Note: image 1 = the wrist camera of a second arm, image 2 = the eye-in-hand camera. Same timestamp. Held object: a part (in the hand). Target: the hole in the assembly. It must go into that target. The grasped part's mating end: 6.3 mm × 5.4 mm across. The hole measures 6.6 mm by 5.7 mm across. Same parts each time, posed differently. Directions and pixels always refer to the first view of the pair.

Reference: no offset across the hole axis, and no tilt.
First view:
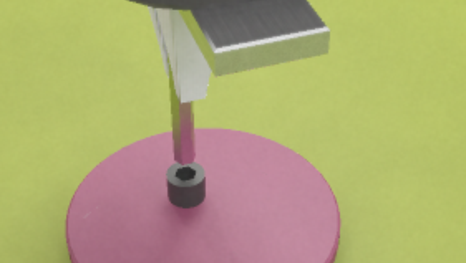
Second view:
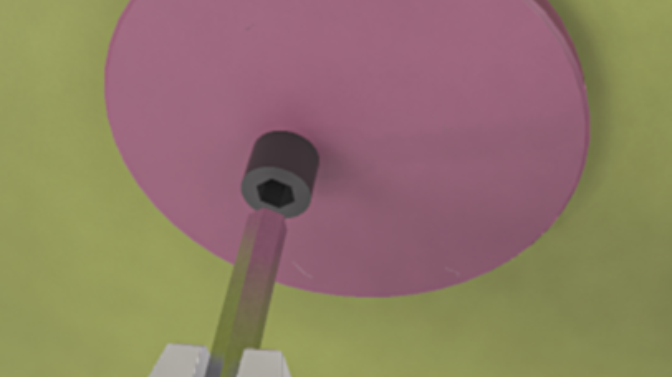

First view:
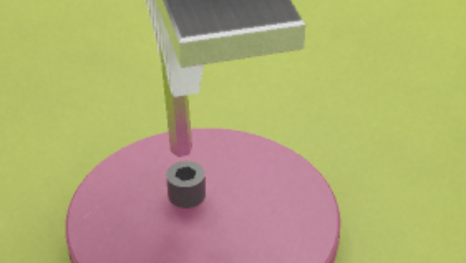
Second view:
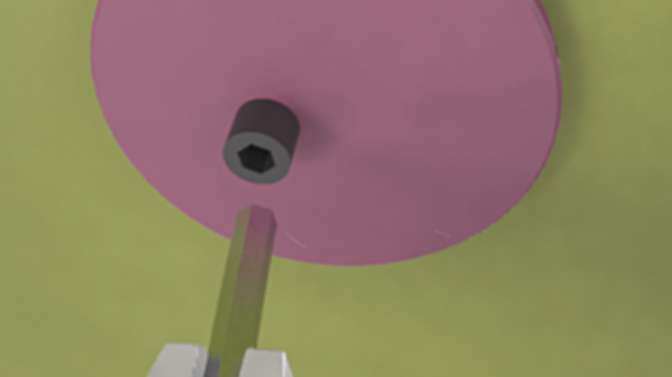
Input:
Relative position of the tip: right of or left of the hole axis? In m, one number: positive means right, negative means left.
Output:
-0.001

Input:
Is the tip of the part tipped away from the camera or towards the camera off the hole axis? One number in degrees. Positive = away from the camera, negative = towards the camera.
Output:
+2.9

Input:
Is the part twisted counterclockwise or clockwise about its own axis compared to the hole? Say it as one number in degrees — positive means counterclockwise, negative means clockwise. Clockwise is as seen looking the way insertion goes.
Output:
-1.6

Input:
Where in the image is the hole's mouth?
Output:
(185, 173)

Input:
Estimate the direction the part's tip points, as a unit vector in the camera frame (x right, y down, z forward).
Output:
[0.00, 0.66, 0.75]

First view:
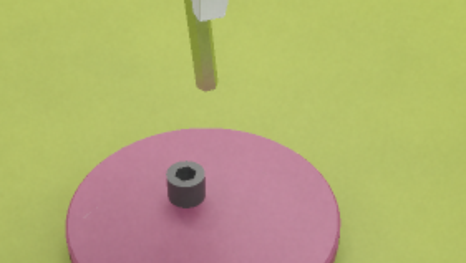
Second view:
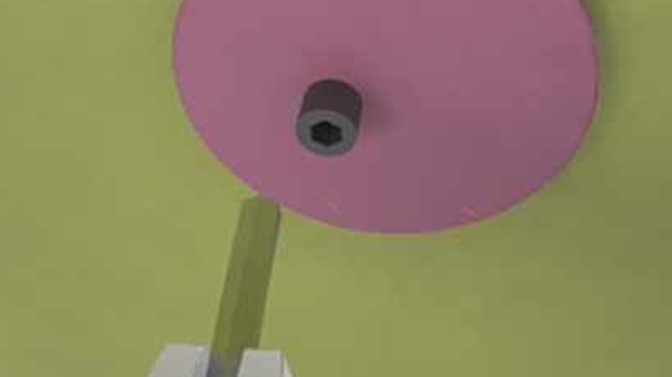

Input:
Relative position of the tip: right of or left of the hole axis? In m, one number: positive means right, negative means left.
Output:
+0.007

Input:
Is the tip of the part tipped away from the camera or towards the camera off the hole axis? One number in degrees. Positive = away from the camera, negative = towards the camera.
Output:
+1.9

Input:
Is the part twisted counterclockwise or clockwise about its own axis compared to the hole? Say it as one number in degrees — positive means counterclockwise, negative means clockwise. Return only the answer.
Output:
+0.2

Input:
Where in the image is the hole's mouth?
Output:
(185, 173)

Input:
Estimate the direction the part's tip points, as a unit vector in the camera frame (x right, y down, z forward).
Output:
[0.06, 0.67, 0.74]

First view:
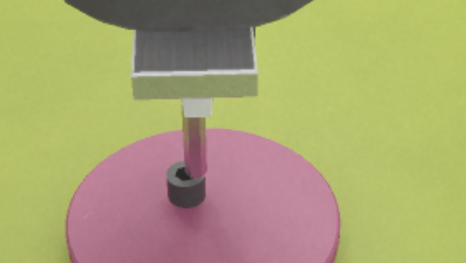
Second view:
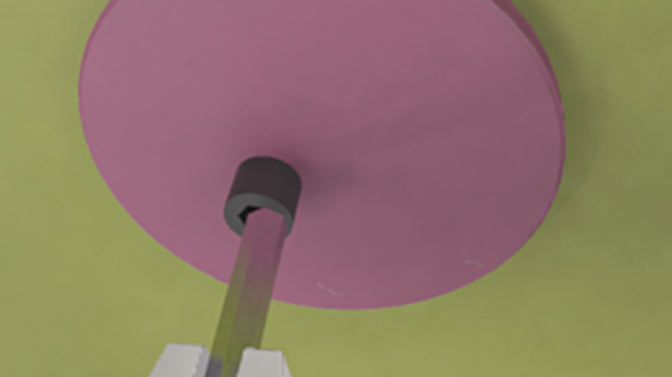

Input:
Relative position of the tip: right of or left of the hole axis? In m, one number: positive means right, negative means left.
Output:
+0.003

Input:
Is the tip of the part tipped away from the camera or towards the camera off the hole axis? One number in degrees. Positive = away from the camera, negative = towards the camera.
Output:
0.0

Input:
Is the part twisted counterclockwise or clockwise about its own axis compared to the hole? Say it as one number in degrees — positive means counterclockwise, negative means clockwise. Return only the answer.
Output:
-16.5

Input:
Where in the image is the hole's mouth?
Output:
(185, 173)

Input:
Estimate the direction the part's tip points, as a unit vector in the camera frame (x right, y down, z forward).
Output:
[-0.02, 0.70, 0.71]
